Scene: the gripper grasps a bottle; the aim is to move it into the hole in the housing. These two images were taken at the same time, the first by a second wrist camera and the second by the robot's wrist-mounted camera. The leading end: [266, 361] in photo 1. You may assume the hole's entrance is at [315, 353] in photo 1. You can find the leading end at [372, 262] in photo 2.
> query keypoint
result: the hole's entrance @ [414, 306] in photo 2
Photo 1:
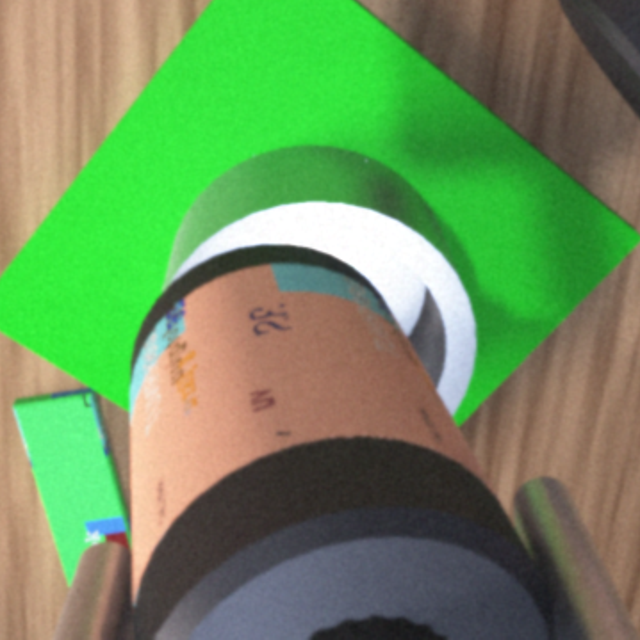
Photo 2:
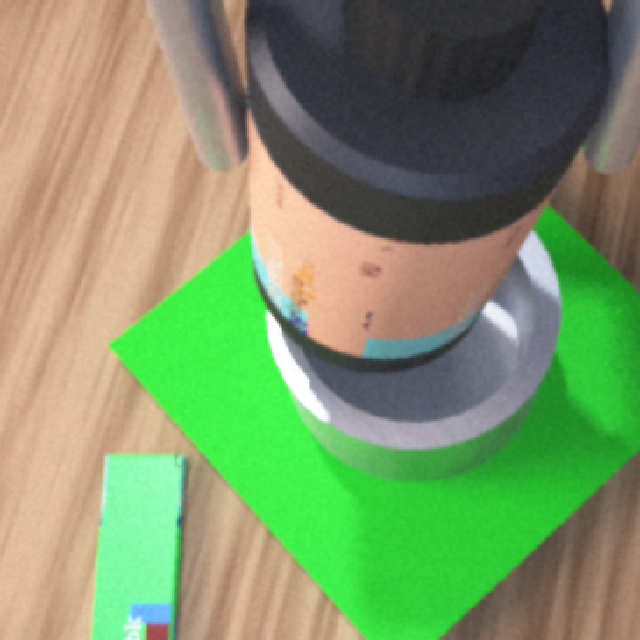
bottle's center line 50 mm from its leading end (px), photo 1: [321, 559]
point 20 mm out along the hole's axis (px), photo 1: [319, 416]
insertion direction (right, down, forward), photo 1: [-0.05, -0.37, 0.93]
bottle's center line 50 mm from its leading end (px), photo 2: [410, 119]
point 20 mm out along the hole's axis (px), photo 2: [414, 264]
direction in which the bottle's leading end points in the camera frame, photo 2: [-0.14, 0.25, 0.96]
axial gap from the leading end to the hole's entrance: 9.1 mm
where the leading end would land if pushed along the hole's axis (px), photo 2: [374, 281]
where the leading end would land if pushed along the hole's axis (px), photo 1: [267, 335]

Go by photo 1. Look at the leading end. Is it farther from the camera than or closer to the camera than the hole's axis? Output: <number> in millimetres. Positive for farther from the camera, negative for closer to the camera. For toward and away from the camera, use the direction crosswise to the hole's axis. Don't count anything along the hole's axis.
-4.1

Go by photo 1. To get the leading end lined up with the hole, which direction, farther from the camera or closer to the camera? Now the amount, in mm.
farther, 4.1 mm

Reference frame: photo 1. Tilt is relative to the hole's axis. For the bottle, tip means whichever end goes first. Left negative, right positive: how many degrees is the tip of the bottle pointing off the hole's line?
-8°

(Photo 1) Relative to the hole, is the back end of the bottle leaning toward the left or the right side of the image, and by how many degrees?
Toward the right side, 8 degrees
